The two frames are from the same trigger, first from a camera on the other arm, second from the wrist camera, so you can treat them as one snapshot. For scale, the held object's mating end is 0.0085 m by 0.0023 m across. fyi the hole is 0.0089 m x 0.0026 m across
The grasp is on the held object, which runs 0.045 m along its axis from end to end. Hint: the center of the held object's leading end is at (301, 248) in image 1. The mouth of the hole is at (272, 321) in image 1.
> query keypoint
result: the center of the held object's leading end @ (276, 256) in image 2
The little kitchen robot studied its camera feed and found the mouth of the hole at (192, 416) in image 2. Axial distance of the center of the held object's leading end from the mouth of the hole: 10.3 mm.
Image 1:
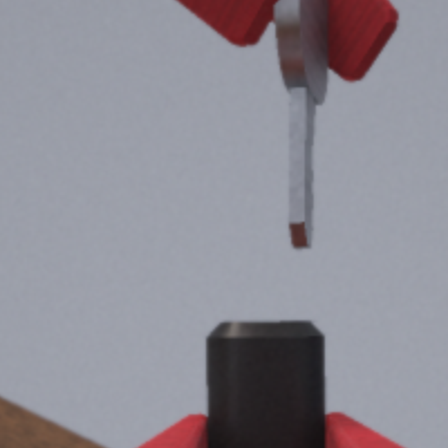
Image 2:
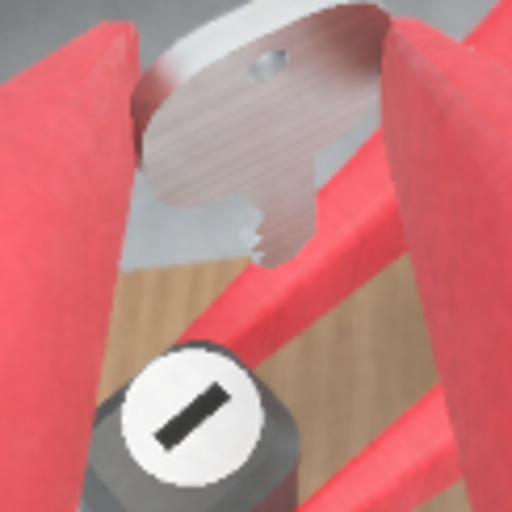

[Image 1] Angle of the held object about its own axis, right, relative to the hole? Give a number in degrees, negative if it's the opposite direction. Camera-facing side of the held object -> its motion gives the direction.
-13
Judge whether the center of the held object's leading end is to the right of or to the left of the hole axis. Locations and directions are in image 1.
right
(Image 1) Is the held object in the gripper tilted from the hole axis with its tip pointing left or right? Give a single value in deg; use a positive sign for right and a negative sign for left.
-1
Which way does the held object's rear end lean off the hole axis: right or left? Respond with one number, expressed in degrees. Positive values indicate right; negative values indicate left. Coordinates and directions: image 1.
1
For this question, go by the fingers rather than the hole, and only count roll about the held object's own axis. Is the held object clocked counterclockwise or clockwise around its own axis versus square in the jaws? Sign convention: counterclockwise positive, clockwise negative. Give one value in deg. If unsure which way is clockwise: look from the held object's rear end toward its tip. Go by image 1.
28
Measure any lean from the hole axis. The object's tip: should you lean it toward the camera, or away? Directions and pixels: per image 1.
away
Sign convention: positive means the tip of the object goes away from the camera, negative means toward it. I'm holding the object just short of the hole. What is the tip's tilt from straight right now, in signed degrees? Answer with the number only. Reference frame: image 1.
-2
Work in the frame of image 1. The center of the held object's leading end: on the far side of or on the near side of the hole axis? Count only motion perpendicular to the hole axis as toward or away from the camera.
near side
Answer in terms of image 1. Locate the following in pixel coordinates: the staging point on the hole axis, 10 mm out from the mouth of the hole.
(272, 259)
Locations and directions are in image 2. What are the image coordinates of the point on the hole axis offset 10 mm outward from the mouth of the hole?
(187, 381)
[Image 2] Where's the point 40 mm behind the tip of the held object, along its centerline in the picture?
(258, 53)
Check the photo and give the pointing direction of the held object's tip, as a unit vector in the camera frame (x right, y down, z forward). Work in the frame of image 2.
[0.05, 0.54, 0.84]
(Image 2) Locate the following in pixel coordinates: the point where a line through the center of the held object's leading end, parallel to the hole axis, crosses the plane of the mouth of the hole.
(277, 297)
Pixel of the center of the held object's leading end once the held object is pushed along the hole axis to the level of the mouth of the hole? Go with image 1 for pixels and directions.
(302, 320)
